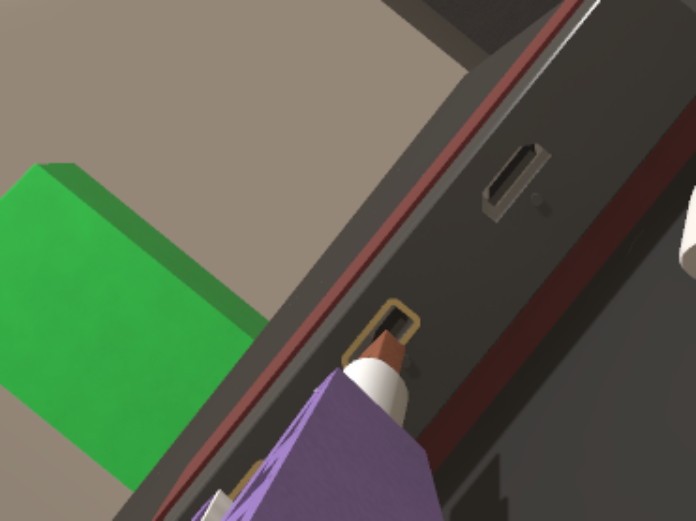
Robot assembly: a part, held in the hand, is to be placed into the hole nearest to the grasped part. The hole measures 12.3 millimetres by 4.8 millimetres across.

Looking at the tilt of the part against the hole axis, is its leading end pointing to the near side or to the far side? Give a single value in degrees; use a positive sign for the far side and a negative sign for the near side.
0
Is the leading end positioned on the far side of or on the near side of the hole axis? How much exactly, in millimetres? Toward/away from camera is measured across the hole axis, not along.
far side, 1.3 mm
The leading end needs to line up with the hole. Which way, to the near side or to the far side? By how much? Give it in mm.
near side, 1.3 mm
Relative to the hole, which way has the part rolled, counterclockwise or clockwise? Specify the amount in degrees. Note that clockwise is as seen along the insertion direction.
clockwise, 5°
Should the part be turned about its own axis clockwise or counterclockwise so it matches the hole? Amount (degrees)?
counterclockwise, 5°
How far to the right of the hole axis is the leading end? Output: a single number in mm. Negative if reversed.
-0.4
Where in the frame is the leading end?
[370, 365]
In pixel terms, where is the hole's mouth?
[380, 341]
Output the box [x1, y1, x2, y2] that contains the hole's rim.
[346, 303, 415, 379]
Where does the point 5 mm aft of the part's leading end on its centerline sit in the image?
[364, 382]
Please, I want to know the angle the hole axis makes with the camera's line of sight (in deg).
27°
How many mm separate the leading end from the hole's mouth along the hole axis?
5.6 mm
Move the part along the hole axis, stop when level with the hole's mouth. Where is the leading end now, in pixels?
[376, 348]
